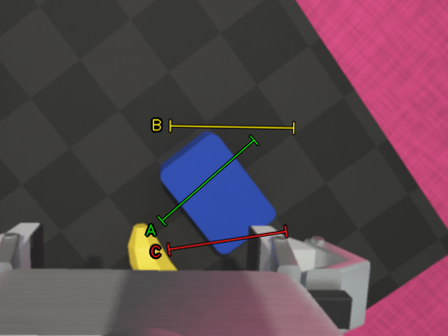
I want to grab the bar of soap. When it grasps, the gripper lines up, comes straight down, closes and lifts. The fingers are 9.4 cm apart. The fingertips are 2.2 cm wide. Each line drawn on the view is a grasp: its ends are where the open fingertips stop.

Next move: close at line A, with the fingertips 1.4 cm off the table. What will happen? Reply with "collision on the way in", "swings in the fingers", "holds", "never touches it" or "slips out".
holds
